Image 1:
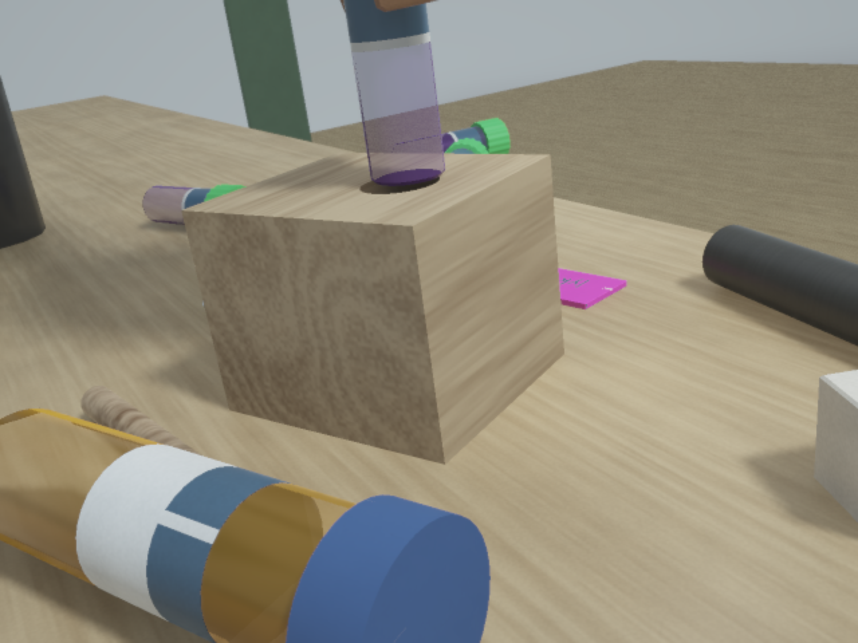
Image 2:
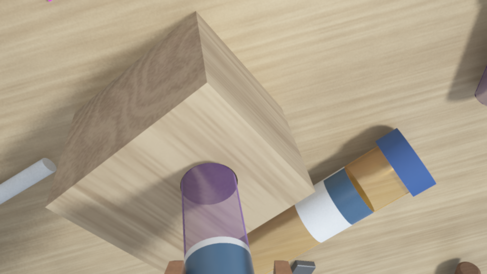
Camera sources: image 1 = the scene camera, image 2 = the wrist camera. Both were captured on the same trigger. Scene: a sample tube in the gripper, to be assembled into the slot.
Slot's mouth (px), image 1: (399, 183)
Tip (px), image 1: (408, 177)
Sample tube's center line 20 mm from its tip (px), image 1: (397, 97)
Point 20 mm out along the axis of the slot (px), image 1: (388, 103)
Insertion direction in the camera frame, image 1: [0.12, 0.92, 0.38]
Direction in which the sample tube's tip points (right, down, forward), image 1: [0.12, 0.92, 0.38]
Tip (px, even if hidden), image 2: (208, 181)
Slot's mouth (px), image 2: (209, 184)
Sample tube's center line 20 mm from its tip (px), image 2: (213, 225)
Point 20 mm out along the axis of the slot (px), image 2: (214, 228)
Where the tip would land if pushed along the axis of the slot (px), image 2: (208, 179)
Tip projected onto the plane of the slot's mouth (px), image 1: (409, 181)
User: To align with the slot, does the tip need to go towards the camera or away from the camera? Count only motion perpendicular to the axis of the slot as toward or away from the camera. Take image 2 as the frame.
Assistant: Away
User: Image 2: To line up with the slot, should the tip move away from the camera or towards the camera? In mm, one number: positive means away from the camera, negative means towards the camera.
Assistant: +3
